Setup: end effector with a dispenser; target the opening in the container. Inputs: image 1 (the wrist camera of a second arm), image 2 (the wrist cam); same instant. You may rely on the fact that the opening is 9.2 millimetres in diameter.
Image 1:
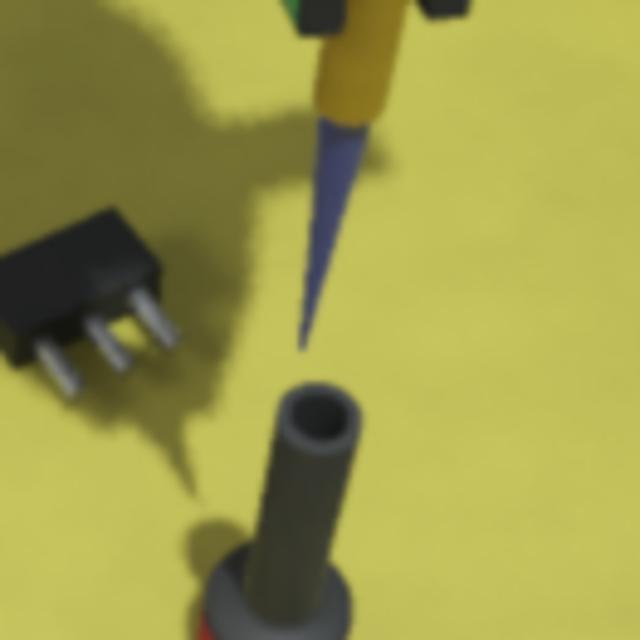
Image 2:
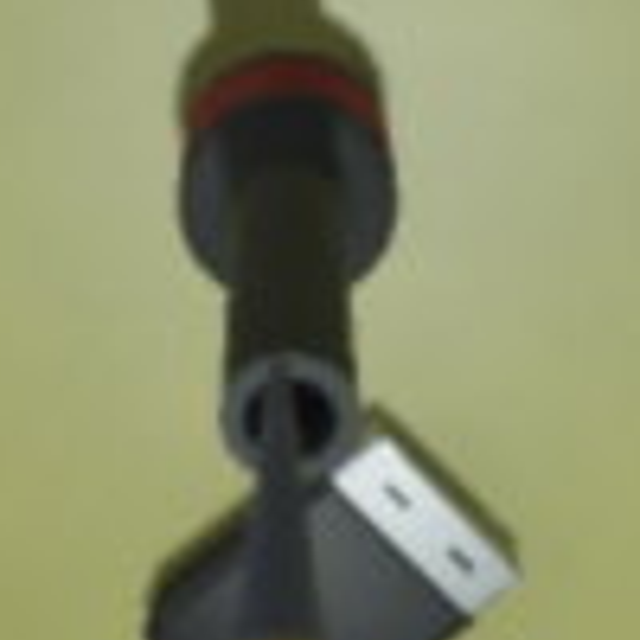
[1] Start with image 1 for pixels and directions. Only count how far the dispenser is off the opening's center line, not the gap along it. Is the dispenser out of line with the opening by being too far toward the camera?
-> No
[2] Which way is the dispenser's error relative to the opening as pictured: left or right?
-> Left
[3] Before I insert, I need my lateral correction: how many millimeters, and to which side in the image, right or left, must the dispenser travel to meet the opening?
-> 5 mm, right
